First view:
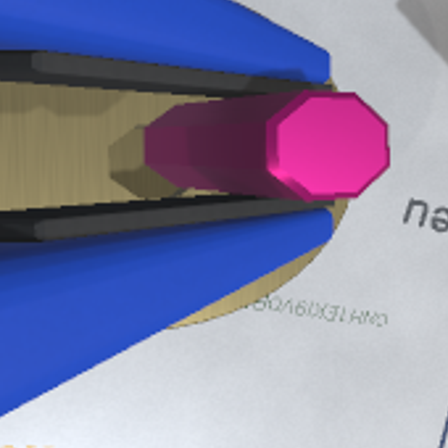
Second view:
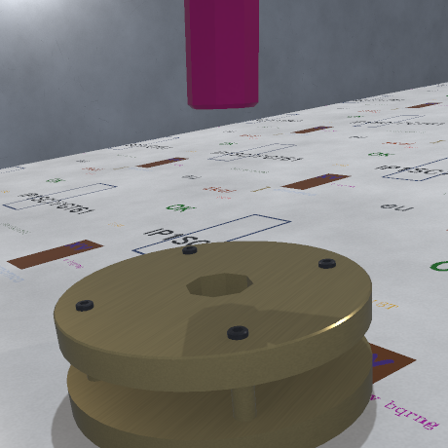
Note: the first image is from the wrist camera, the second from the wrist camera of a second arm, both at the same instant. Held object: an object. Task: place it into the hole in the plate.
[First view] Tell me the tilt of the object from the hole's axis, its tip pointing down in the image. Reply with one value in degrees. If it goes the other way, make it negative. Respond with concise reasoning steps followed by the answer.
Tip at [196, 145]
50 mm back along its center line: [309, 145]
If it were straight, that would be at [324, 120]
The difference has a component of 27.0 px down in the image
At about 6.97 px/mm, that's 27.0 / 6.97 = 3.9 mm
Its tail end leans asin(3.9 / 50) = 4° that way, so its tip points up in the image
Answer: -4
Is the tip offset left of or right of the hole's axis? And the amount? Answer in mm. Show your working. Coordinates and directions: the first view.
Tip at [196, 145], hole at [158, 161]
Gap along the axis ≈ 42.5 mm
Pushed straight in, it lands at [123, 160]
Its miss has a component of 34.7 px left
Scale that way ≈ 6.14 px/mm
Offset = 34.7 / 6.14 = 5.7 mm
Answer: 5.7 mm left
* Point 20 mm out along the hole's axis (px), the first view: [191, 155]
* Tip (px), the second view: [222, 107]
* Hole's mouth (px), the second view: [219, 284]
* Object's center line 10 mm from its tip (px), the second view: [221, 59]
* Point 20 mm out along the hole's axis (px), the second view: [211, 206]
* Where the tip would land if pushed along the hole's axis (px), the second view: [238, 287]
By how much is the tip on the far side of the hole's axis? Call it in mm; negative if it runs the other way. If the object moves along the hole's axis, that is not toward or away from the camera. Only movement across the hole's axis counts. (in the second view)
-3.4
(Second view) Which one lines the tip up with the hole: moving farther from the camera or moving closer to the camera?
Farther
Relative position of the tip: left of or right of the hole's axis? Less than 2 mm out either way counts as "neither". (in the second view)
Right
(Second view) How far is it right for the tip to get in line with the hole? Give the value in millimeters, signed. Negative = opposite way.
-4.5
